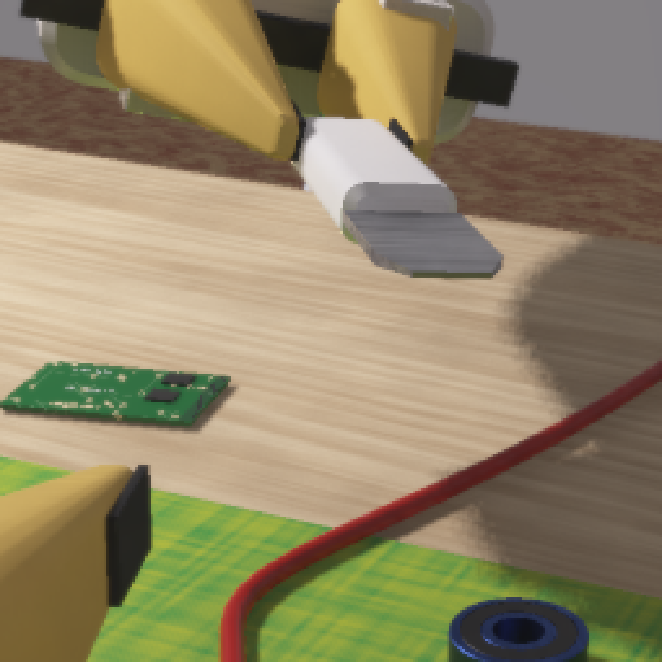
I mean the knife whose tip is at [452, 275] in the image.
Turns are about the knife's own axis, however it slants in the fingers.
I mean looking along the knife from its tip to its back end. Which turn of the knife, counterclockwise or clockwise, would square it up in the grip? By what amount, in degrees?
8° clockwise
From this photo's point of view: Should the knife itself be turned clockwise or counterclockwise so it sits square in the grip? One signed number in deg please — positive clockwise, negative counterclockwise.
8
